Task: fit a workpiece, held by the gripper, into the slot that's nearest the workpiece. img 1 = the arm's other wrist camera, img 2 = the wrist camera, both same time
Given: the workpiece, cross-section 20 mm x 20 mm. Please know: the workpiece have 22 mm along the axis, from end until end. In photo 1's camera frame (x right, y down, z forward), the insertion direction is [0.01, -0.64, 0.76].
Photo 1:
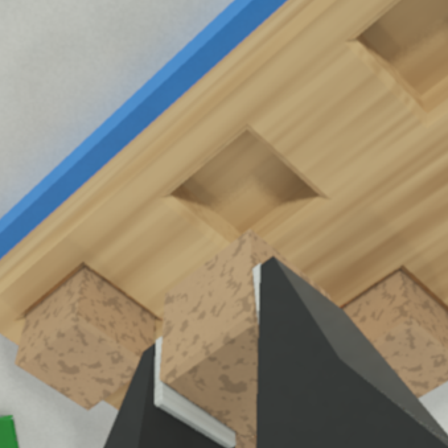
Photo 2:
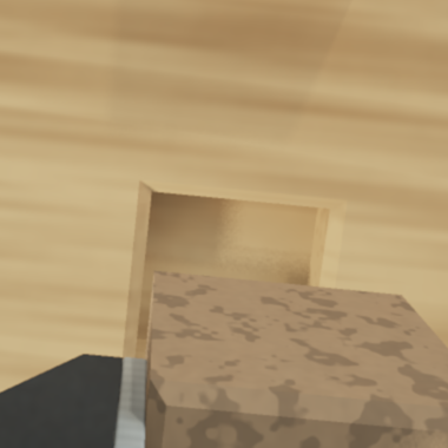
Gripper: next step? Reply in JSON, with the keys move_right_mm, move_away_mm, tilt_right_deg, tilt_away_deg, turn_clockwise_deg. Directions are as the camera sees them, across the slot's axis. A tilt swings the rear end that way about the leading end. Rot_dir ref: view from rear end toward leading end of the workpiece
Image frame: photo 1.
{"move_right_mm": 0.0, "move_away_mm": -0.2, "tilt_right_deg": 0, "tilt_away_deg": 0, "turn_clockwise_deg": 0}
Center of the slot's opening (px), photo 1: [244, 198]
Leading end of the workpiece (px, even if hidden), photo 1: [247, 290]
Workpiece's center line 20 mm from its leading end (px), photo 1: [250, 374]
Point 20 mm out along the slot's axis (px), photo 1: [246, 263]
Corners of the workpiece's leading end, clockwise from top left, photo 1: [173, 290], [249, 231], [321, 291], [245, 344]
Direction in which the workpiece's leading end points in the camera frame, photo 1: [0.01, -0.64, 0.76]
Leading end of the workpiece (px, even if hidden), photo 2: [261, 393]
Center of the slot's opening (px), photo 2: [231, 289]
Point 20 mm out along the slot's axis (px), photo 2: [250, 360]
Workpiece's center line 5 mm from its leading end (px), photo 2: [269, 422]
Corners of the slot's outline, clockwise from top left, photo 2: [151, 193], [332, 211], [308, 381], [134, 364]
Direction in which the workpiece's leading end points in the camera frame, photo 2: [0.01, -0.17, 0.98]
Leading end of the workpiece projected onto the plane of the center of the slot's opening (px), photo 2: [233, 288]
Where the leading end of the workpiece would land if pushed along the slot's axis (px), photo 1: [244, 199]
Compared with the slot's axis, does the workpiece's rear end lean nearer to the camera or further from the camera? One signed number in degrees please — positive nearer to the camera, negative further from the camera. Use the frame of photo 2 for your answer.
0
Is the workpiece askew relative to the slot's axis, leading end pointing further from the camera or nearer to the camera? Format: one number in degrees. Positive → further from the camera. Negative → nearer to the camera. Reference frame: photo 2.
0
